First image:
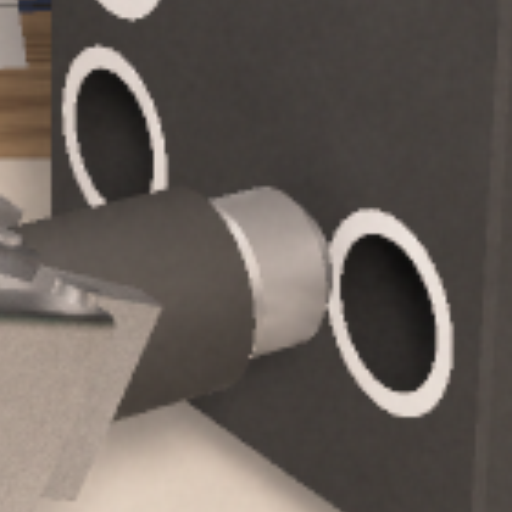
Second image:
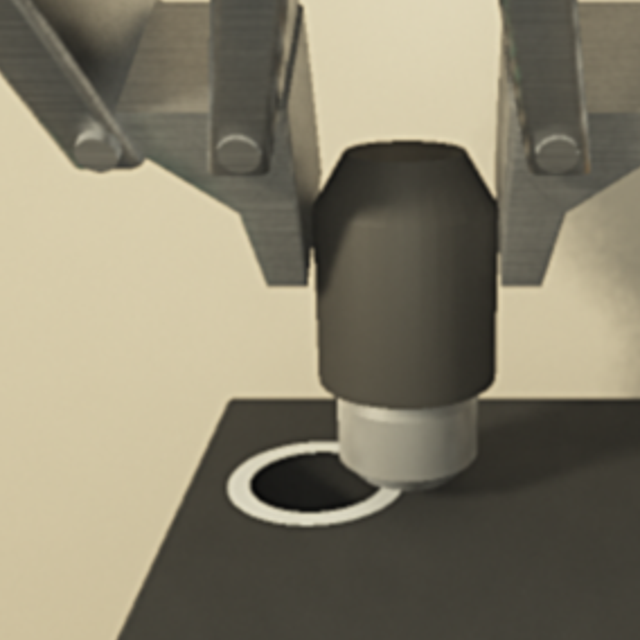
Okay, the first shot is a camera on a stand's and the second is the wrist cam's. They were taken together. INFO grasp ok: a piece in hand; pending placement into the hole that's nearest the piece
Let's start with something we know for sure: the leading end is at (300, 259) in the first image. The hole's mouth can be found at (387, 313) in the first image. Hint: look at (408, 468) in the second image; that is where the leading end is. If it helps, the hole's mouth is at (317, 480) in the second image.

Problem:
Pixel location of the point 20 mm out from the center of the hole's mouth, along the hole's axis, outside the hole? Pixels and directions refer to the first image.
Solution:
(238, 357)

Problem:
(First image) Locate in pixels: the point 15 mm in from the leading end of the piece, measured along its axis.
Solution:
(189, 290)

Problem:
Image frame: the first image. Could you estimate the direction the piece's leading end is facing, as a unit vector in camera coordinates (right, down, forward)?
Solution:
[0.69, -0.18, 0.70]

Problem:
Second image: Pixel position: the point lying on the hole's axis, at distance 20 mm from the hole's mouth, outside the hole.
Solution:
(311, 348)

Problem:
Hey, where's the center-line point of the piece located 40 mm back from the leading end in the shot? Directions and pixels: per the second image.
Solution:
(405, 183)

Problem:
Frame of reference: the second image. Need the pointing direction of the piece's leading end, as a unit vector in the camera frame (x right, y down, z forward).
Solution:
[0.00, 0.95, 0.33]

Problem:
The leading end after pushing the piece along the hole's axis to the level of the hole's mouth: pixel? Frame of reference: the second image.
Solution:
(408, 489)

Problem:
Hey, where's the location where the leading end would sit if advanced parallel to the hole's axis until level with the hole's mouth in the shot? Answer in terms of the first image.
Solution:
(323, 253)

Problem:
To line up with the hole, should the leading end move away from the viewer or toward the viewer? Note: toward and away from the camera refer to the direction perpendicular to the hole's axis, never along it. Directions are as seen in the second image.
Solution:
away

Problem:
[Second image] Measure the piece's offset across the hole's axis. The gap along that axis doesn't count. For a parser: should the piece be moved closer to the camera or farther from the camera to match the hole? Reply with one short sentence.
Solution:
It should be moved farther from the camera.

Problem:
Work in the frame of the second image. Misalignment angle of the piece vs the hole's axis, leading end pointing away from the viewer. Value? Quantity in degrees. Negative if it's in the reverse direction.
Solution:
0
